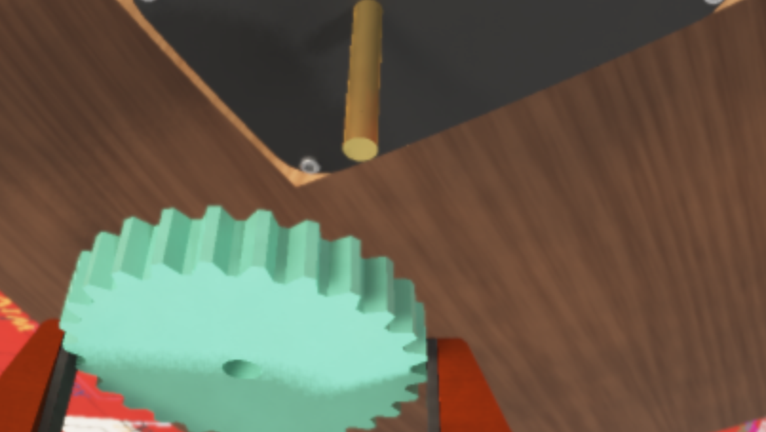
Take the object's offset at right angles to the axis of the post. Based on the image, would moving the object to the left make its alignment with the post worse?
Yes

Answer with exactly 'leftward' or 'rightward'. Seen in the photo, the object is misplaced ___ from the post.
leftward

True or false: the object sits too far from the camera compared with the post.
True

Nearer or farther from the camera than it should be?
farther

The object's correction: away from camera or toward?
Toward the camera.

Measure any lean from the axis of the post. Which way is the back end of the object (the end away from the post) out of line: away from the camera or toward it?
Toward it

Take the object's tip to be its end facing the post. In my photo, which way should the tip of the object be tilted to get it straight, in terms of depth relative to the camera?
Toward the camera
